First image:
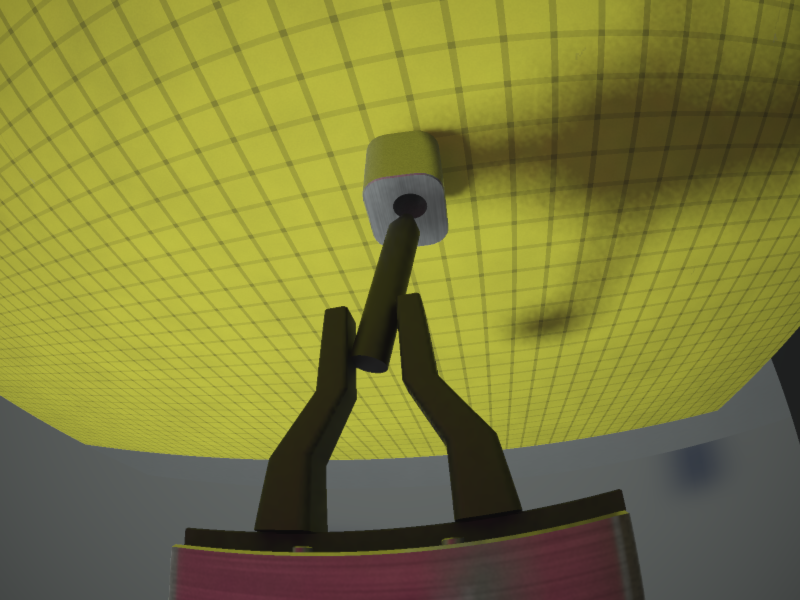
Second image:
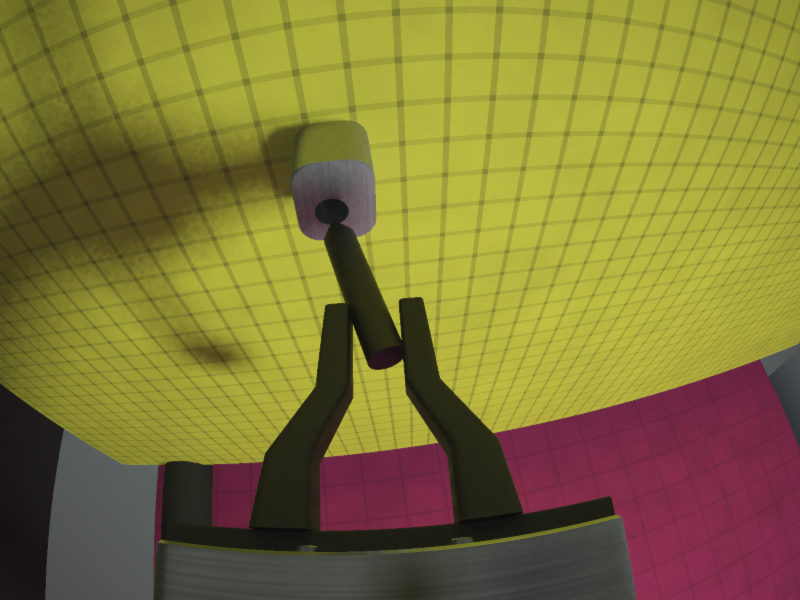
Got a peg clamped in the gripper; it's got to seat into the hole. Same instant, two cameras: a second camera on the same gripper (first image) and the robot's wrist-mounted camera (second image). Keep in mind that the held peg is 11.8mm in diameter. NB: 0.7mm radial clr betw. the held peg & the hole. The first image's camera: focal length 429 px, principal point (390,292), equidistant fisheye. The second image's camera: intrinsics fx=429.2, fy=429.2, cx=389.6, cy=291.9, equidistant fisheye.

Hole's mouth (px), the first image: (410,206)
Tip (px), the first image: (407,217)
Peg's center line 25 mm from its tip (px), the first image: (393,270)
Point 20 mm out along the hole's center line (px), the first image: (411,244)
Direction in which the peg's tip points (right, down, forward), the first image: [0.21, -0.81, 0.54]
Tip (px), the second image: (334,226)
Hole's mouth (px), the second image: (331,212)
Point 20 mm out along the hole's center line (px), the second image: (333,248)
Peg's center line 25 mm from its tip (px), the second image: (353,272)
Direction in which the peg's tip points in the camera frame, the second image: [-0.33, -0.73, 0.60]
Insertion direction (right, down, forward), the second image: [-0.12, -0.78, 0.62]
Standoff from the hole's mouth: 7.2 mm
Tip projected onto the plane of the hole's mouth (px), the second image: (334,214)
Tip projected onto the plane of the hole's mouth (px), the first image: (407,204)
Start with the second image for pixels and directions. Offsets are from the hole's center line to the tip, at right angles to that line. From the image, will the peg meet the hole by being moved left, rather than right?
Yes
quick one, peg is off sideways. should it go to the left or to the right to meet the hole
to the left
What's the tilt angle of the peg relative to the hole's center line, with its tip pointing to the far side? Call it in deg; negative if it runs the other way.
2.0
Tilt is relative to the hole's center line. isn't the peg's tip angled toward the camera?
no
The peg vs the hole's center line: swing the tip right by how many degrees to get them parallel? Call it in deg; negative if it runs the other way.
12.0
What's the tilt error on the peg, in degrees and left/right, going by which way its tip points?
12.0° left
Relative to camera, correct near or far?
Near
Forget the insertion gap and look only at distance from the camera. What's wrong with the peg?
Too far from the camera.
